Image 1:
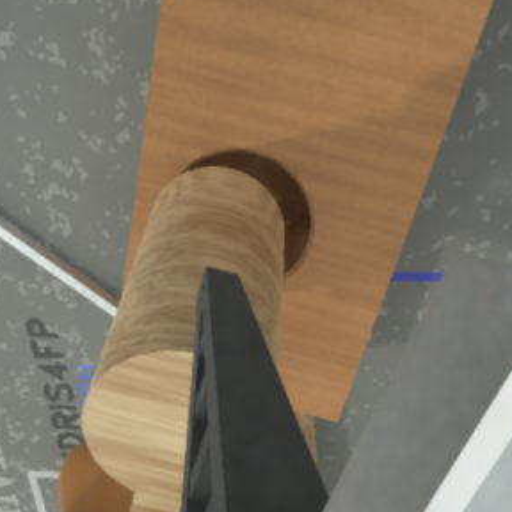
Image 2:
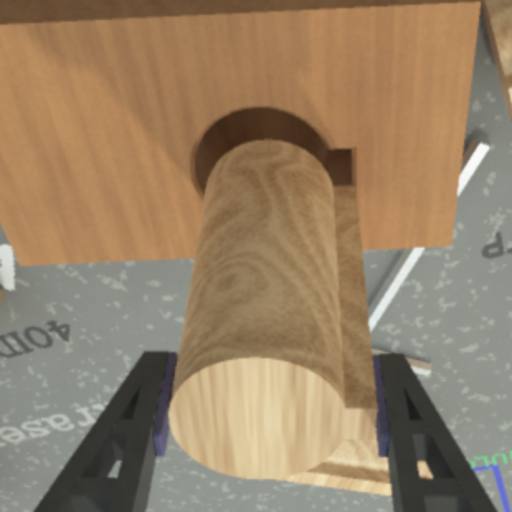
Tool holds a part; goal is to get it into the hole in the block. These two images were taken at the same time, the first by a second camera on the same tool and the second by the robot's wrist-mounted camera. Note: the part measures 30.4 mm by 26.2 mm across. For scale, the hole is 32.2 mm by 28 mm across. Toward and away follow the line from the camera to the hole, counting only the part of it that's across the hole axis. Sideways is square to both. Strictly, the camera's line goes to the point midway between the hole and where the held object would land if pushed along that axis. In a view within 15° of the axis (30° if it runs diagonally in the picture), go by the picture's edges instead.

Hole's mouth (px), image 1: (239, 224)
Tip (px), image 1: (216, 233)
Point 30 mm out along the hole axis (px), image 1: (211, 295)
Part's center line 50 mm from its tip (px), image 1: (188, 381)
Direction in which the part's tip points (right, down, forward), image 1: [0.05, -0.63, 0.77]
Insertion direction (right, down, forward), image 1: [0.15, -0.61, 0.78]
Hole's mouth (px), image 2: (263, 173)
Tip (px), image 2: (270, 200)
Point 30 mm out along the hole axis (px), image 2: (259, 272)
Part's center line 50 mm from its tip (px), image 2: (261, 367)
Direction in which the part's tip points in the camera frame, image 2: [-0.03, -0.72, 0.69]
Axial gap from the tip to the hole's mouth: 4.2 mm
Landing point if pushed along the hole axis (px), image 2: (270, 188)
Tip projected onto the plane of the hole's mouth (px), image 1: (220, 224)
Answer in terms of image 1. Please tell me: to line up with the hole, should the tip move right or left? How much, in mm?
Right, 3.4 mm
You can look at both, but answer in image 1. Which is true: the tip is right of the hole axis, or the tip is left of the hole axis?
Left
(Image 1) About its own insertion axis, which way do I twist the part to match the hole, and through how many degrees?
Counterclockwise, through 4 degrees.
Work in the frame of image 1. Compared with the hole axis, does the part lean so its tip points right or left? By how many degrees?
Left, 6°
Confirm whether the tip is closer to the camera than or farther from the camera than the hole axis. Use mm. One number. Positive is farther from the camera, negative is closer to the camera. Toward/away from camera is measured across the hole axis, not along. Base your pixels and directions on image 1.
1.8
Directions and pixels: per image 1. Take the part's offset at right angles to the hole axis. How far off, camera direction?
1.8 mm too far from the camera.
